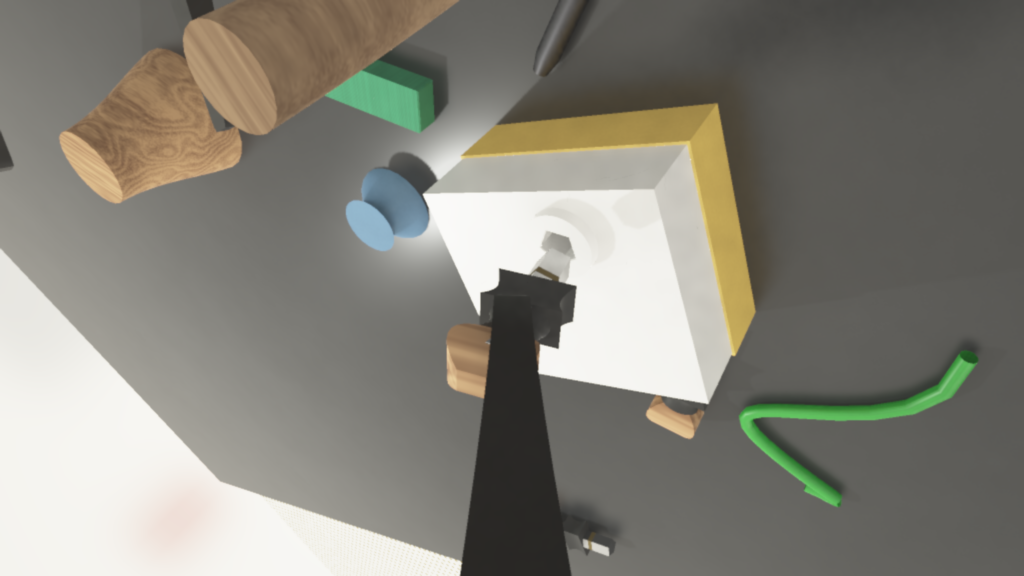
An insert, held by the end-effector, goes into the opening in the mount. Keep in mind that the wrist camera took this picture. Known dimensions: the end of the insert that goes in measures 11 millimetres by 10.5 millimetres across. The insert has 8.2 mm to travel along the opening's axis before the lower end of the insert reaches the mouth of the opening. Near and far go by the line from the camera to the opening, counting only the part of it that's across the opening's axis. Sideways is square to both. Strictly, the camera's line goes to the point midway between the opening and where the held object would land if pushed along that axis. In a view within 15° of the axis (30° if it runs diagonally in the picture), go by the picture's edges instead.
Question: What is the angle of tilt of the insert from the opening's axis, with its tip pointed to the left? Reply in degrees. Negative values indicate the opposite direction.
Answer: 3

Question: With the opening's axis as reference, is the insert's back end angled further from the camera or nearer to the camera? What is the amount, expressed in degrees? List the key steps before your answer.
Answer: Tip at (555, 263)
50 mm back along its center line: (496, 357)
If it were straight, that would be at (466, 375)
The difference has a component of 25.9 px nearer to the camera
At about 1.96 px/mm, that's 25.9 / 1.96 = 13.2 mm
Its back end leans asin(13.2 / 50) = 15° that way, so its tip points further from the camera
Answer: nearer, 15 degrees

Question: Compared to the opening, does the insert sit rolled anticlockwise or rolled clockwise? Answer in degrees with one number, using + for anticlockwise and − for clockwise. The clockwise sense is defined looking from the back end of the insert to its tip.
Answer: -19

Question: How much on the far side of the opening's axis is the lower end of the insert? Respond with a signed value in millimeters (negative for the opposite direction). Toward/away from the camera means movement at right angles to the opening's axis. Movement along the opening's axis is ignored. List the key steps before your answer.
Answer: Tip at (555, 263), opening at (557, 247)
Gap along the axis ≈ 8.2 mm
Pushed straight in, it lands at (568, 248)
Its miss has a component of 6.3 px nearer to the camera
Scale that way ≈ 2.12 px/mm
Offset = 6.3 / 2.12 = 3.0 mm
Answer: -3.0
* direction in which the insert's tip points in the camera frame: [0.35, -0.50, 0.79]
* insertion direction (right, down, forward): [0.51, -0.61, 0.60]
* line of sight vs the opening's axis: 48 degrees
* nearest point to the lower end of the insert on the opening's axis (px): (545, 262)
